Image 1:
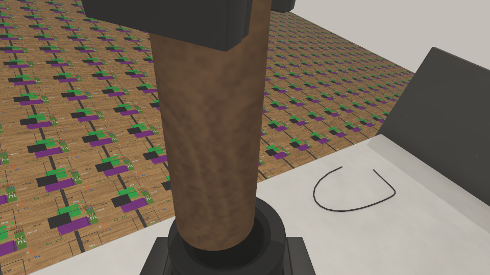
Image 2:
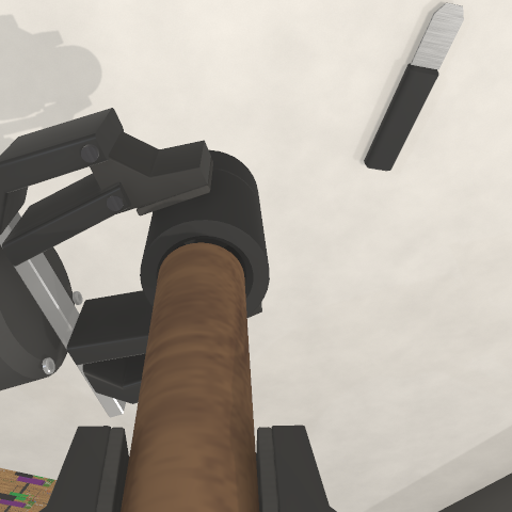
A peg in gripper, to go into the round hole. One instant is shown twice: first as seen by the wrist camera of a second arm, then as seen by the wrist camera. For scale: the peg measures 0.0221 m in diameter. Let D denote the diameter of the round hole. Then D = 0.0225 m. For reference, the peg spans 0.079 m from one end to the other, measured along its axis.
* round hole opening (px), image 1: x=227, y=230
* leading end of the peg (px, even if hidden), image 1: x=215, y=219
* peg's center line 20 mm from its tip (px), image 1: x=214, y=165
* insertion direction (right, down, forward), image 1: [0.00, 0.85, 0.53]
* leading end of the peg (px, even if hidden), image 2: x=201, y=276
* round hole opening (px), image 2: x=204, y=278
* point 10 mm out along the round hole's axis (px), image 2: x=203, y=299
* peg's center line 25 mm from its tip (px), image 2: x=198, y=341
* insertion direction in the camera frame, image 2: [0.01, -0.46, 0.89]
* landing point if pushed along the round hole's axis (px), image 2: x=201, y=268
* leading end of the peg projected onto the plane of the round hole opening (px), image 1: x=216, y=229
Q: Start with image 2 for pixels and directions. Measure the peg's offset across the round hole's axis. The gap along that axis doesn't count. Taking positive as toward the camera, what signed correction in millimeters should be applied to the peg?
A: -3 mm
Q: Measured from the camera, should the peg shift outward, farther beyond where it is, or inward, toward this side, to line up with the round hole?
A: Outward
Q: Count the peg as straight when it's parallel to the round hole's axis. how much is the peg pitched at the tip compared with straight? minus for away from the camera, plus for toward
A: +2°
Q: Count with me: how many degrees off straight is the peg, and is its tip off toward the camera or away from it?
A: 2 degrees, toward the camera.
